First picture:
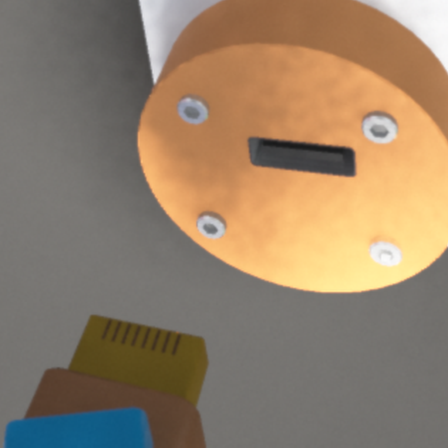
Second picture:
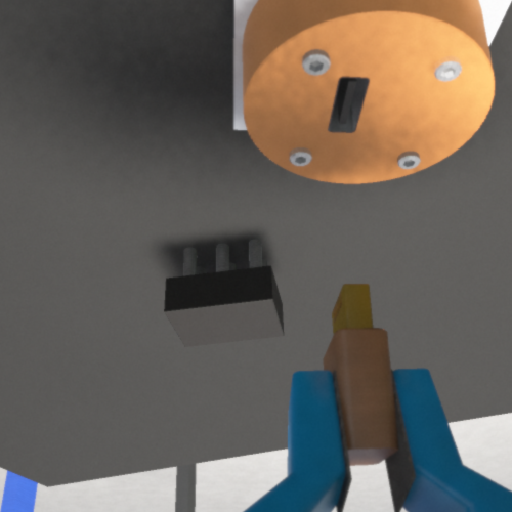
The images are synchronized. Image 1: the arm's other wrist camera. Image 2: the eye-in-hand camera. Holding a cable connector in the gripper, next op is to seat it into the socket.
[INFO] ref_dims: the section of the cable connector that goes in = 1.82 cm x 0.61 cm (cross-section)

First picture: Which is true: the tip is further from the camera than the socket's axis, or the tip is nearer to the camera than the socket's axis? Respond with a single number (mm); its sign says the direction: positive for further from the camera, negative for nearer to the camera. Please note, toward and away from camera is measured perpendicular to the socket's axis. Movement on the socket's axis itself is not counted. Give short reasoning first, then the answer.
The first picture: tip at (148,337), socket at (301,156)
The second picture: tip at (349,299), socket at (347,106)
Let g be the gap along the axis, d the offset away from the first picture's camera, and s the offset to the right in the first picture
s ≈ -15.4 mm
In the first picture it looks 32.1 mm out along the axis: 0.68 g + 0.73 d + 0.05 s = 32.1
In the second picture it looks -3.2 mm across the axis (right is positive): 0.87 d + 0.5 s = -3.2
Solving: g = 42.8 mm, d = 5.2 mm
Answer: +5.2
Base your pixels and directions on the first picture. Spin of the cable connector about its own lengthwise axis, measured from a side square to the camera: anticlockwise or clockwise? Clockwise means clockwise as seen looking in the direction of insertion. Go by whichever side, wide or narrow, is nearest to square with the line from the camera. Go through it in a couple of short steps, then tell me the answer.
Across its tip, its midline runs from (93,326) to (207,350)
Square to the camera, that would run from (93,312) to (205,364)
So it's rolled about 21° anticlockwise
Answer: anticlockwise
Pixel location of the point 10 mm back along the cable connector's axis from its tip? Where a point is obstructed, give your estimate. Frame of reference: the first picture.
(127,398)
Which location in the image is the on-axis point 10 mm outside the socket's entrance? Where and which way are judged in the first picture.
(292,196)
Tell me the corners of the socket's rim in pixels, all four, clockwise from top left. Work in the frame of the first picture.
(249,137), (353,148), (354,176), (252,164)
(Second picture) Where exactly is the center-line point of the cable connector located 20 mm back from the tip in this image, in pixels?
(356,380)
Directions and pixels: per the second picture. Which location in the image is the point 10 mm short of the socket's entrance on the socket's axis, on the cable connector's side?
(350,141)
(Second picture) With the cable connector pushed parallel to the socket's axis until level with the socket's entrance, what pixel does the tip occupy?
(338,149)
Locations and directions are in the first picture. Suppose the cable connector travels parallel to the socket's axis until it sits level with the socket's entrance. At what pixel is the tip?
(214,148)
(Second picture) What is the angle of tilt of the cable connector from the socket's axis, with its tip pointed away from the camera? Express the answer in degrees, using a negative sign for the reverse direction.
-1
